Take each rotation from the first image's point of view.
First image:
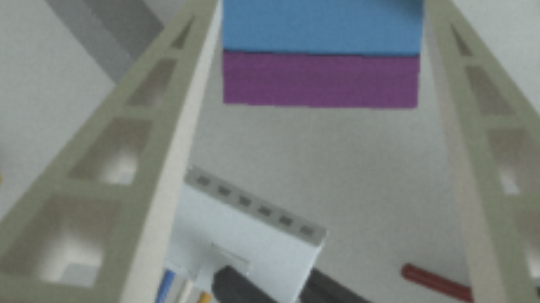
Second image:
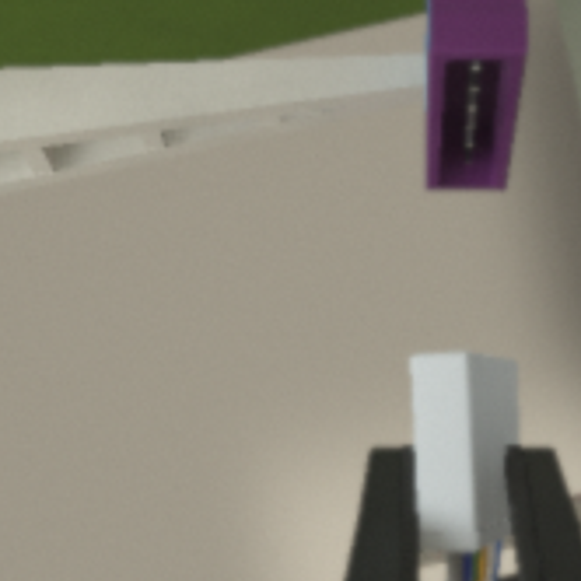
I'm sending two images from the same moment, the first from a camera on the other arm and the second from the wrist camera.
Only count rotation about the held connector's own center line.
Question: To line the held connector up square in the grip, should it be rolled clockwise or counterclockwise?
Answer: Counterclockwise
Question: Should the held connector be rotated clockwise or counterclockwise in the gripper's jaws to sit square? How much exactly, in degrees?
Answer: Counterclockwise, 16°
